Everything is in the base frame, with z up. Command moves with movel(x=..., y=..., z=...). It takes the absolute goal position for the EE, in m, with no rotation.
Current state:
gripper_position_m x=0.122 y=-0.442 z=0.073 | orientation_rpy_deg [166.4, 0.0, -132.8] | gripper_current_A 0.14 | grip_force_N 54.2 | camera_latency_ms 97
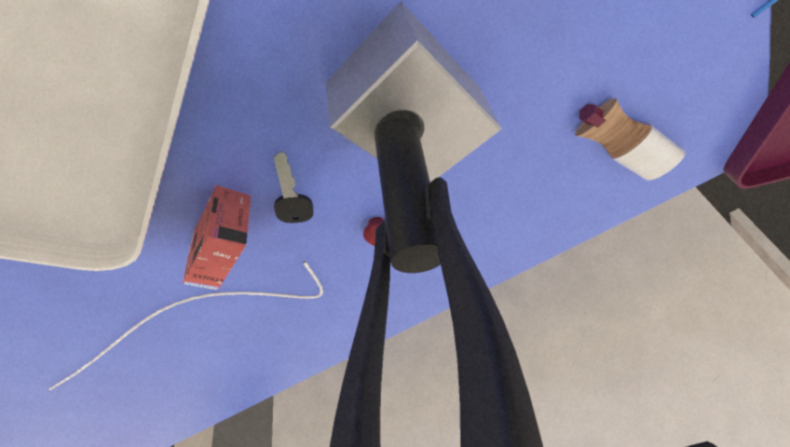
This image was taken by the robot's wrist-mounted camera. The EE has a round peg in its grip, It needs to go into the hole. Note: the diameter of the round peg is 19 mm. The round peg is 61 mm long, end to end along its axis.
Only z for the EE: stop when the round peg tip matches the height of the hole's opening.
movel(x=0.122, y=-0.442, z=0.072)

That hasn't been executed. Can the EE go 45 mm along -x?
movel(x=0.077, y=-0.442, z=0.073)
